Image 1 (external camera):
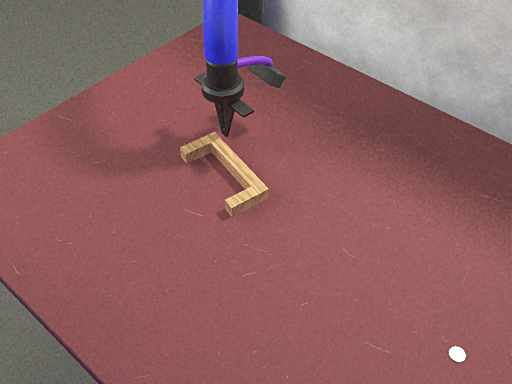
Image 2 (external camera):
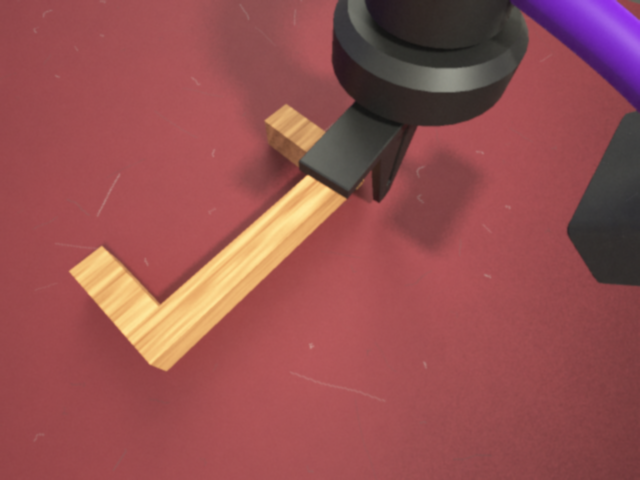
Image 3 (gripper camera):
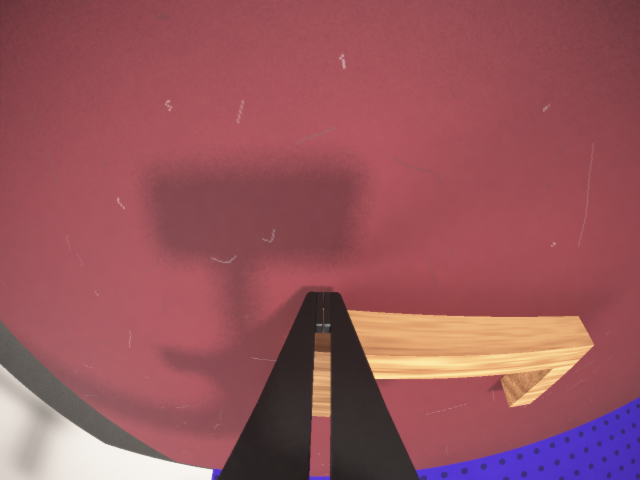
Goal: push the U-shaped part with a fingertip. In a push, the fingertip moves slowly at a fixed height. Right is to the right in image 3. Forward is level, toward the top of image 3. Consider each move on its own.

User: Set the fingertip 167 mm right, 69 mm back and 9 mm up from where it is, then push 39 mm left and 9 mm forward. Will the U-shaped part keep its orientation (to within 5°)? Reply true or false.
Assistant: true

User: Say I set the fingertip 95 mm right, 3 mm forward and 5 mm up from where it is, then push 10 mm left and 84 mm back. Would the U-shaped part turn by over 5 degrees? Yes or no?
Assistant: Yes

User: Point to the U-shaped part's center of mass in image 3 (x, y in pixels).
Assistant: (460, 361)

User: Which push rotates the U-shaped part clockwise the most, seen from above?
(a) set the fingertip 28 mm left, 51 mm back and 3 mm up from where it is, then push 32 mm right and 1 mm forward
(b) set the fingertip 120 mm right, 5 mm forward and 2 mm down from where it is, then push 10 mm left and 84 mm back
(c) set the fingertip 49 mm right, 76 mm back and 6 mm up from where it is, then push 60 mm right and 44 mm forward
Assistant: (b)

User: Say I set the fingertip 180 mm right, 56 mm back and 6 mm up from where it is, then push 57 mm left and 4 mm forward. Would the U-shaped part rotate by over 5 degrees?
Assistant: No

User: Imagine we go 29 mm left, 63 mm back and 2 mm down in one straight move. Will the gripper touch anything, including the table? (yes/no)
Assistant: yes

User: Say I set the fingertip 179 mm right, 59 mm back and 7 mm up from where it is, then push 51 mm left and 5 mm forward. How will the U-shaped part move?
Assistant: It slides along with almost no turn.

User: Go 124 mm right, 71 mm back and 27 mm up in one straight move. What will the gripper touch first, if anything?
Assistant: The U-shaped part

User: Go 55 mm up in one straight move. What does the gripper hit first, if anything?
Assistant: Nothing

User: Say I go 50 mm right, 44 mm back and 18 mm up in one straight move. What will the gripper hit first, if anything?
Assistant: The U-shaped part
